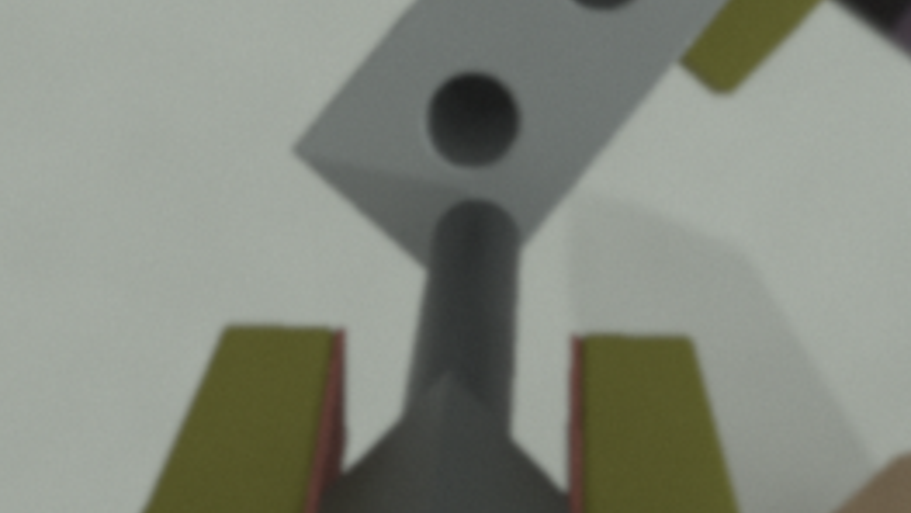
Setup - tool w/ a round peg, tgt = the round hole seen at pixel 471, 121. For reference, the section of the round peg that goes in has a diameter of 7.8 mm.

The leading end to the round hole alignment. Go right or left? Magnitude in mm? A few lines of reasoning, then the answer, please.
Leading end at [476, 240], round hole at [471, 121]
Gap along the axis ≈ 0.5 mm
Pushed straight in, it lands at [477, 239]
Its miss has a component of 6.3 px right
Scale that way ≈ 11.38 px/mm
Offset = 6.3 / 11.38 = 0.6 mm
Answer: 0.6 mm left
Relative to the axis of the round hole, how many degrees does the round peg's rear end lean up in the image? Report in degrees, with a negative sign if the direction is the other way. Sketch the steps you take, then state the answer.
Leading end at [476, 240]
30 mm back along its center line: [459, 391]
If it were straight, that would be at [455, 339]
The difference has a component of 53.1 px down in the image
At about 14.66 px/mm, that's 53.1 / 14.66 = 3.6 mm
Its rear end leans asin(3.6 / 30) = 7° that way, so its leading end points up in the image
Answer: -7
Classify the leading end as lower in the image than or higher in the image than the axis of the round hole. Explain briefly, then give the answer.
Leading end at [476, 240], round hole at [471, 121]
Gap along the axis ≈ 0.5 mm
Pushed straight in, it lands at [477, 239]
Its miss has a component of 118.1 px down in the image
Scale that way ≈ 11.79 px/mm
Offset = 118.1 / 11.79 = 10.0 mm
Answer: Lower
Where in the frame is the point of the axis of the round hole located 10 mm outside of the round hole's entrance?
[464, 141]
